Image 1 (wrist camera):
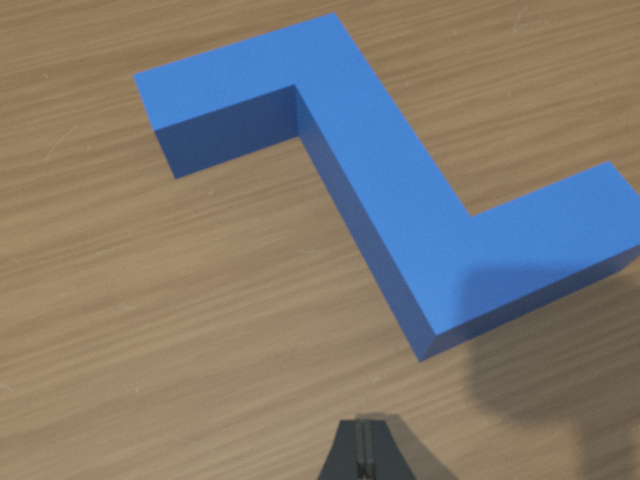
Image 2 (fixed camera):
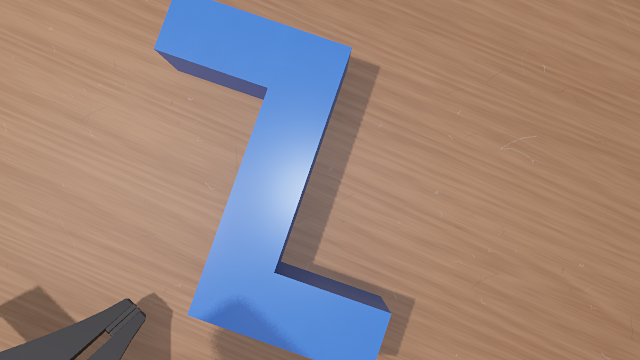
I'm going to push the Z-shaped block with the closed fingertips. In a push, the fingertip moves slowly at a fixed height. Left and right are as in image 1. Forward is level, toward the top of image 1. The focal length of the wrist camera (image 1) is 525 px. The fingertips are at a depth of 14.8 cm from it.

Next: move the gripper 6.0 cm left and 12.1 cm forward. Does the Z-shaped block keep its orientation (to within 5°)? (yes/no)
no

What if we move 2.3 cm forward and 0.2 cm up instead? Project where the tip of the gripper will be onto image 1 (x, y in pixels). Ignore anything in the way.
(359, 345)

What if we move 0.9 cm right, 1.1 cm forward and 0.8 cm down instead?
(387, 394)
